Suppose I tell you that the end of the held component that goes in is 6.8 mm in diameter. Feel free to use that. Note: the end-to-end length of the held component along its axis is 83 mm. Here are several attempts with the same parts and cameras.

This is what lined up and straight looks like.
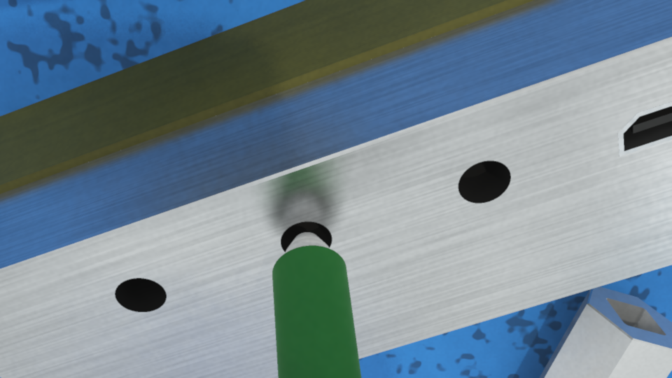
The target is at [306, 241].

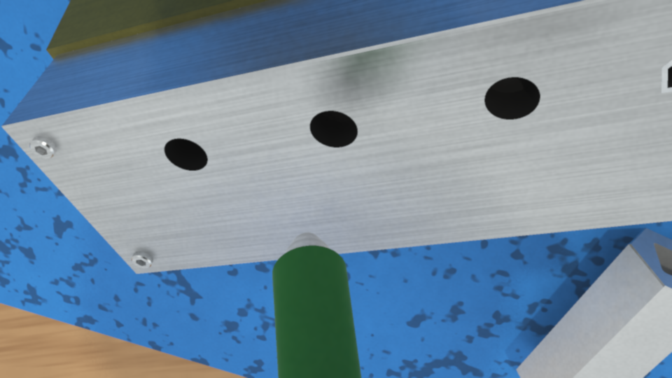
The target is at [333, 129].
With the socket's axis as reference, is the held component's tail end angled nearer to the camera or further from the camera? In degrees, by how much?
nearer, 12°
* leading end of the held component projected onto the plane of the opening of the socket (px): [324, 163]

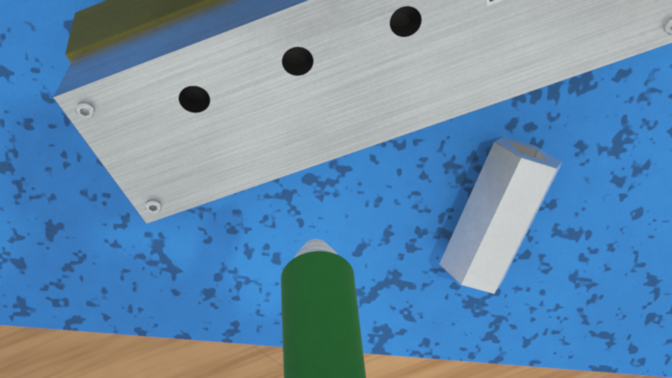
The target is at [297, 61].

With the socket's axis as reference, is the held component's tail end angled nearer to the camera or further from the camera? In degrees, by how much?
nearer, 2°
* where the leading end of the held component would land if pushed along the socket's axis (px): [292, 49]

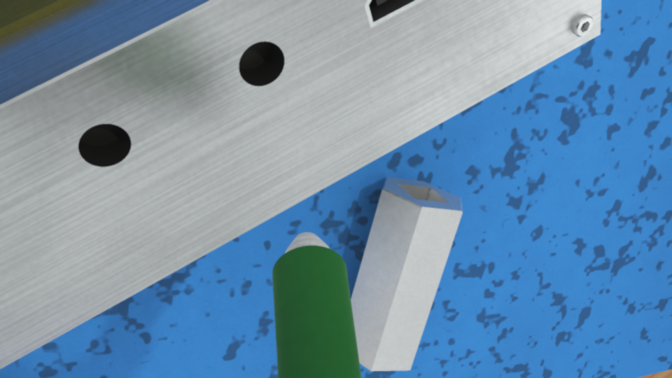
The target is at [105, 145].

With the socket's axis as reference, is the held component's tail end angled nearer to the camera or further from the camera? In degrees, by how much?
nearer, 5°
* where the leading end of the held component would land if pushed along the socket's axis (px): [254, 158]

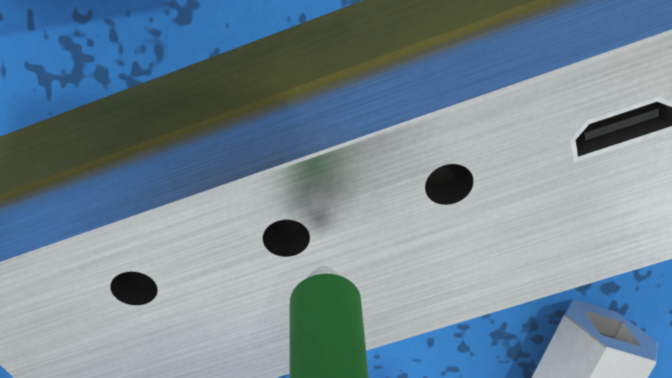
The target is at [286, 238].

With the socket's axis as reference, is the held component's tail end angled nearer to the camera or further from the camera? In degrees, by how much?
nearer, 5°
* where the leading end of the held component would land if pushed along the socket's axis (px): [321, 247]
